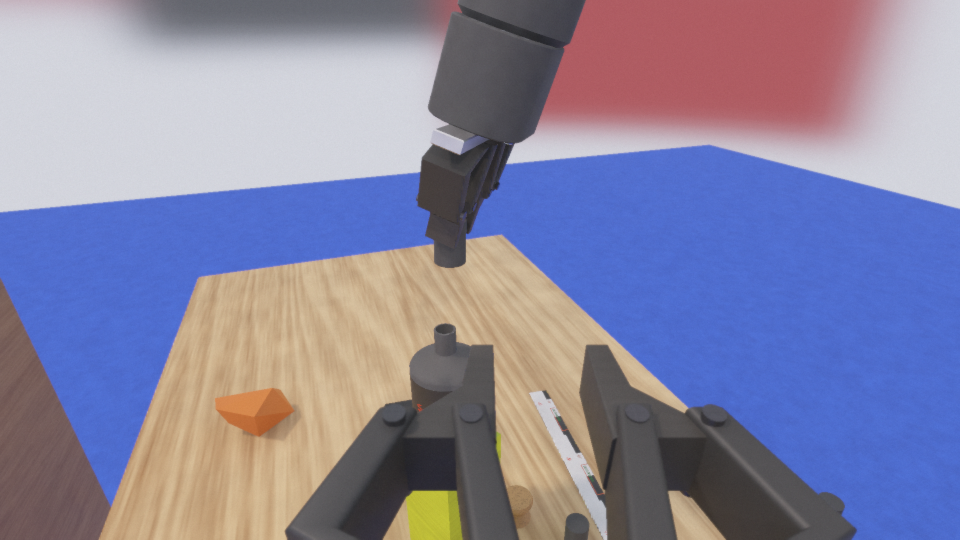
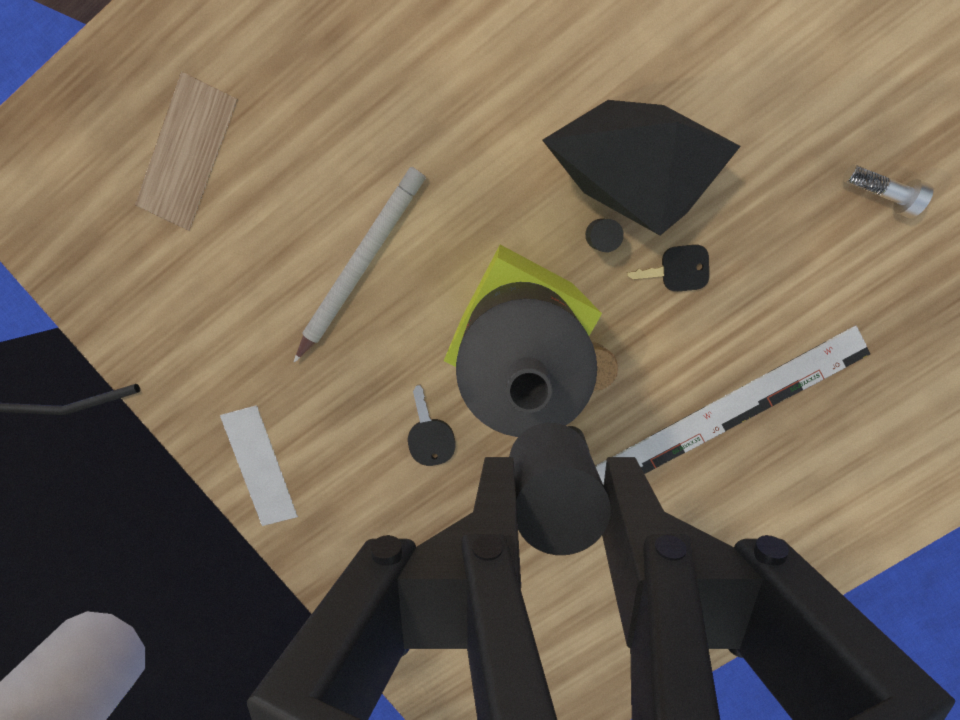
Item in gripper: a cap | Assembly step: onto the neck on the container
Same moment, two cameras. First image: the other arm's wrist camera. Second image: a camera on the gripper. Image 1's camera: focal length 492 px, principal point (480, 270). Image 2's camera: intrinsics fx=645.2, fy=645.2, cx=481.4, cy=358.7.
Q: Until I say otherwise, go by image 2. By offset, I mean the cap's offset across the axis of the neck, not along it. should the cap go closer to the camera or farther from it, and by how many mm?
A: closer to the camera, 4.2 mm
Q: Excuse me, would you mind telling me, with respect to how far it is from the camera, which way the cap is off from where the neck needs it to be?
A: Too far from the camera
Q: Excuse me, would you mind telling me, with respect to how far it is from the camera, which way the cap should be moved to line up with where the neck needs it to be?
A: Nearer the camera
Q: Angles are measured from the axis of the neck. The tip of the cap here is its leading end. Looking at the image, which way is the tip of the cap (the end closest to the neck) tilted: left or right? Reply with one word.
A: left
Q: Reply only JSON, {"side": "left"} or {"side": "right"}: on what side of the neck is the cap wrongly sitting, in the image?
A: {"side": "right"}
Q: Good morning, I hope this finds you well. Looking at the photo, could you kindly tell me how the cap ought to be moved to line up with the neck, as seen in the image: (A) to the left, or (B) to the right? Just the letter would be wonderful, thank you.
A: A
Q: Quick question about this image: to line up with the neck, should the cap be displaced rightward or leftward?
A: It should be displaced leftward.
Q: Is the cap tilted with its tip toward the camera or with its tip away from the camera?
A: It's tilted 2° with its tip toward the camera.
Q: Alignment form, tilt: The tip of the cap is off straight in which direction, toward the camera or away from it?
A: The tip is off straight by 2° toward the camera.
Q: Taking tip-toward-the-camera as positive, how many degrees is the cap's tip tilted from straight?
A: 2 degrees
